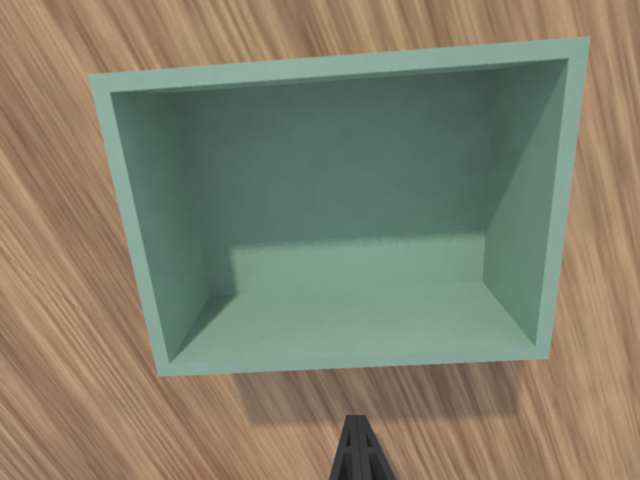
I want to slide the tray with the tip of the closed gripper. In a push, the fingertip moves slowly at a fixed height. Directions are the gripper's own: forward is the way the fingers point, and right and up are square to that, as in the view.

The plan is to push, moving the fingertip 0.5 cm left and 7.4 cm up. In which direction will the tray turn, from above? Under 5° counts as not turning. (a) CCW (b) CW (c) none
c

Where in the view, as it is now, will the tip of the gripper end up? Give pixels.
[346, 236]

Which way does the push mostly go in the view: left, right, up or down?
up

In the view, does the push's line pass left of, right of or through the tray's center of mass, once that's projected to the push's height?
Through it

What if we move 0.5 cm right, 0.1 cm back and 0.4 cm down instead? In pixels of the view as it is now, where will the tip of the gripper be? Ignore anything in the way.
[369, 435]

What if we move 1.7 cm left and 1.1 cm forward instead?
[310, 404]

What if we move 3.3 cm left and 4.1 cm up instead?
[260, 327]

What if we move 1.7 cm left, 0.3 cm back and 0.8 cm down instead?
[308, 449]

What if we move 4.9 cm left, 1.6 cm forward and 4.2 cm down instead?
[239, 472]
